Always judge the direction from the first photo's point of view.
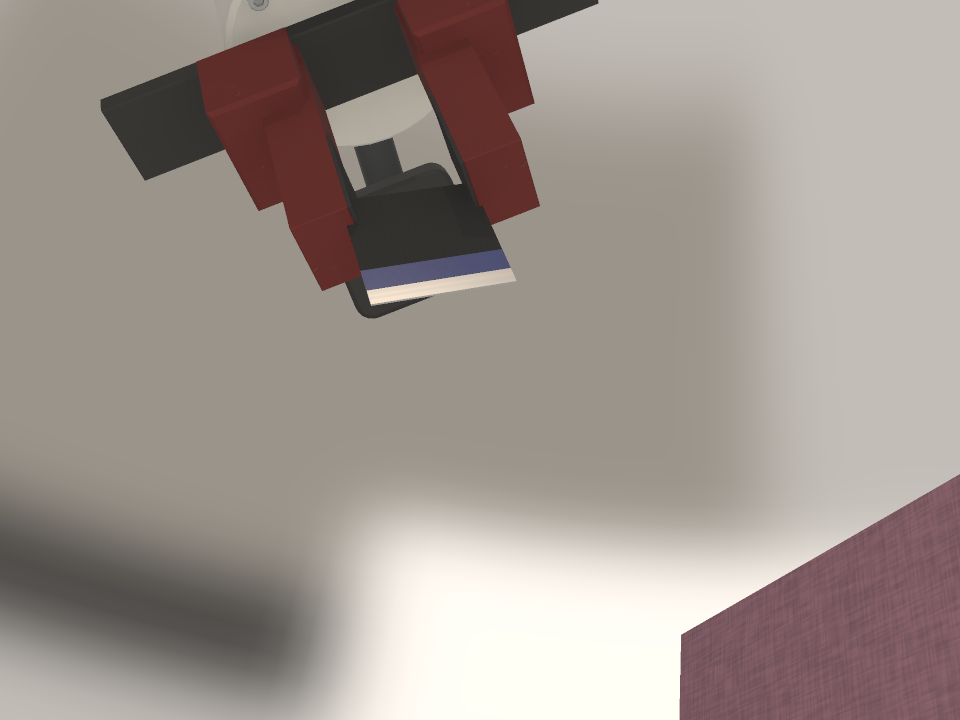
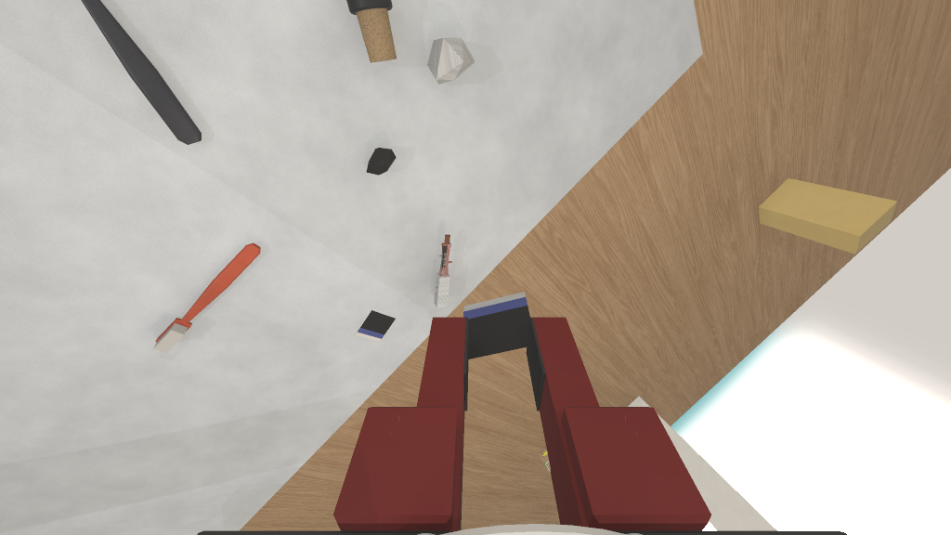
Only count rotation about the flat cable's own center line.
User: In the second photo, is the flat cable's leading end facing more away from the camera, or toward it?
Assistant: away

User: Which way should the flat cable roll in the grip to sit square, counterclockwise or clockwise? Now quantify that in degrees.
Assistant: 17° counterclockwise
